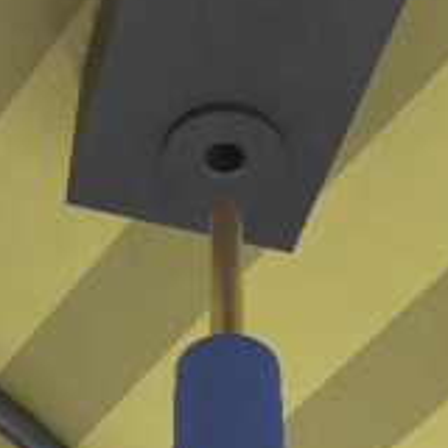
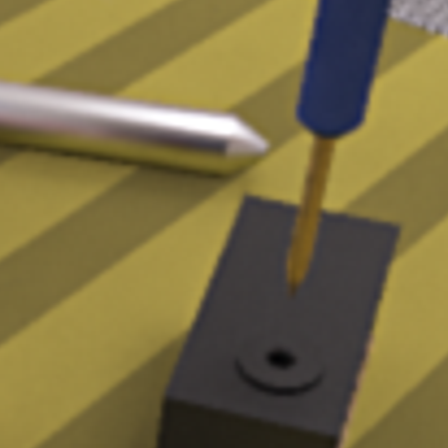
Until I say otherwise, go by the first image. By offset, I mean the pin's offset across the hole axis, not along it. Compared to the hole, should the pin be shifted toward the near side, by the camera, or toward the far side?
Toward the far side, 4 mm.
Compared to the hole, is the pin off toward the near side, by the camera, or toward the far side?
Toward the near side, 4 mm.
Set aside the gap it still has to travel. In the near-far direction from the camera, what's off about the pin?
It's too near the camera.
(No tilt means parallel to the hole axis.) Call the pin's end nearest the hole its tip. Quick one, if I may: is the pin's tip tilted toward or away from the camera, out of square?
Away
